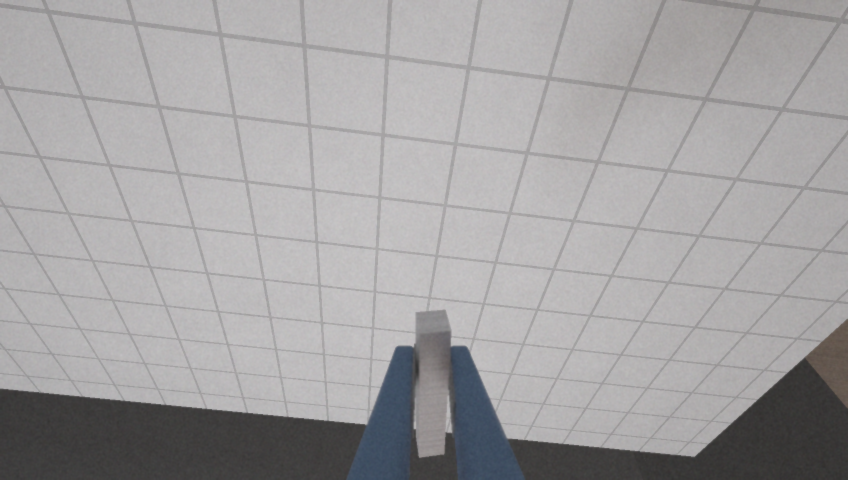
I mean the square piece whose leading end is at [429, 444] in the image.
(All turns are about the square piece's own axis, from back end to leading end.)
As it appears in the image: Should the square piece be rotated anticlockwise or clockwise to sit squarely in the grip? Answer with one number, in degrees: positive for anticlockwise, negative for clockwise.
-8
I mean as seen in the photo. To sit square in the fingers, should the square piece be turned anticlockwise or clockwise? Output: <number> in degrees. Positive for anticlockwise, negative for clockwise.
-8
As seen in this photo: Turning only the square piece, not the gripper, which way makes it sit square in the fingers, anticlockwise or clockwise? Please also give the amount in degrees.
Clockwise, 8 degrees
